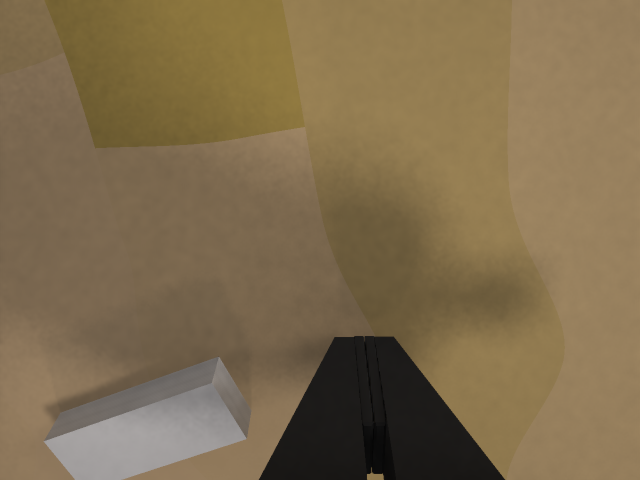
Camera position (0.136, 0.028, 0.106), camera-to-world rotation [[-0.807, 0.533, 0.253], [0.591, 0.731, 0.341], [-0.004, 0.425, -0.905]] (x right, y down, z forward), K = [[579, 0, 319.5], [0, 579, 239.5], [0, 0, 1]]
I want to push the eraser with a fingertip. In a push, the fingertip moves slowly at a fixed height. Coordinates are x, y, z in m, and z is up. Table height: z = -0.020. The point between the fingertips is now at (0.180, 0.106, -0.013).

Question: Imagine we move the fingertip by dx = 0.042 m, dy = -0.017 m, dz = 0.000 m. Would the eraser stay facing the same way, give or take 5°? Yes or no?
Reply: No

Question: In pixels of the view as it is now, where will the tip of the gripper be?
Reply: (193, 392)

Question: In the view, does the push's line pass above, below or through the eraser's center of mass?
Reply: Above it
